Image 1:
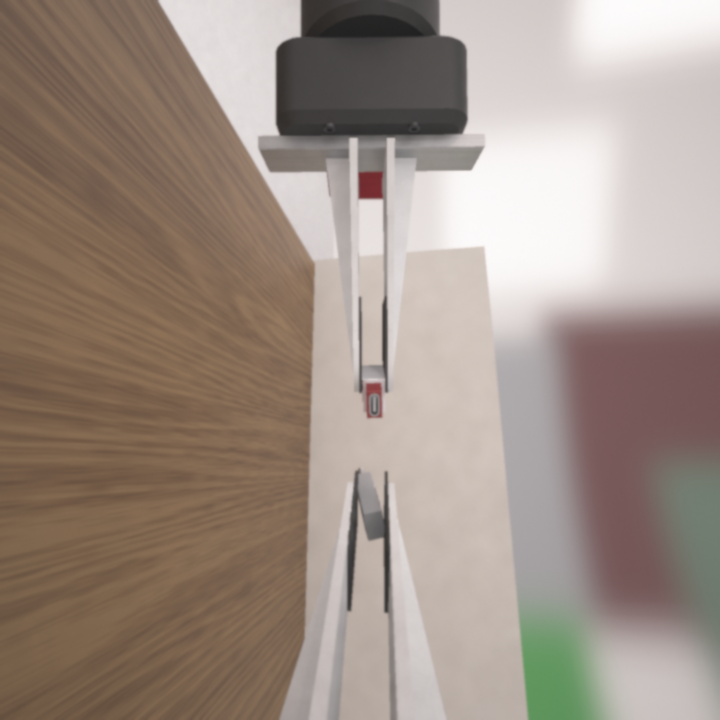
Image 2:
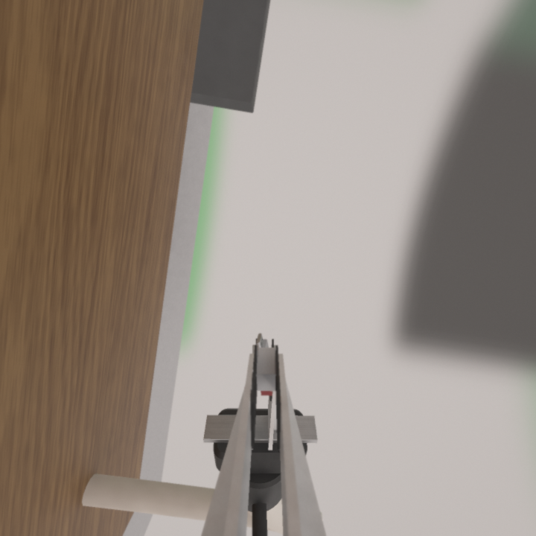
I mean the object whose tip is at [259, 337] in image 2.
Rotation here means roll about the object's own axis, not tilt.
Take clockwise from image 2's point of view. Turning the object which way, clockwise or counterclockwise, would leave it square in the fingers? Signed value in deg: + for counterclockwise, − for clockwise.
+9.5
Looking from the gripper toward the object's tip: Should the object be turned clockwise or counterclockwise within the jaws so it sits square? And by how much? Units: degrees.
9.5 degrees clockwise
